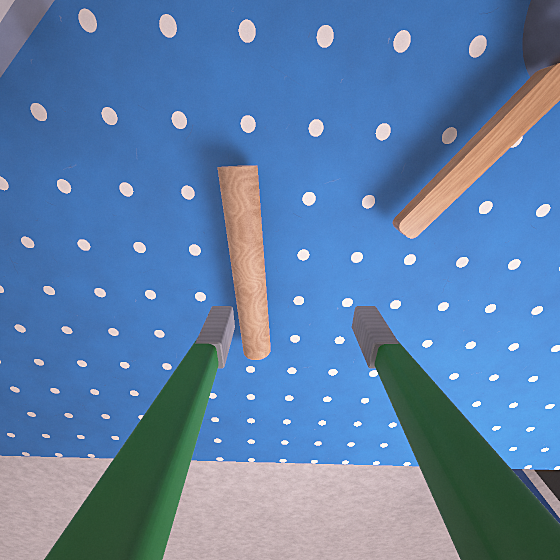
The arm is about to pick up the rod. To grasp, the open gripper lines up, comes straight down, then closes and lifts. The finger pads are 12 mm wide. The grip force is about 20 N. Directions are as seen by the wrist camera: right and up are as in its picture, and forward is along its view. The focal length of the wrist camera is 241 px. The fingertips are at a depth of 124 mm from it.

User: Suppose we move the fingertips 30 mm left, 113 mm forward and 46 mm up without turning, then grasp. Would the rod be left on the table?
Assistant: No
